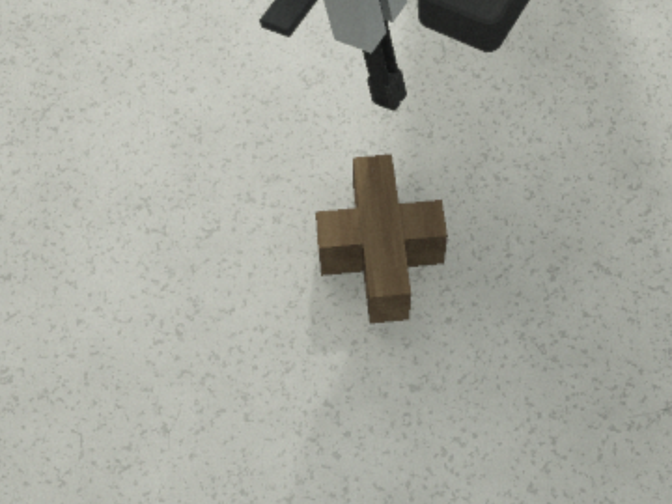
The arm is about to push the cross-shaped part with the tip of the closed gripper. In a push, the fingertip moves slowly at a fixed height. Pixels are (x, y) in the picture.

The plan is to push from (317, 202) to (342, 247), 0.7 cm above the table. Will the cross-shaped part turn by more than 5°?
Yes.
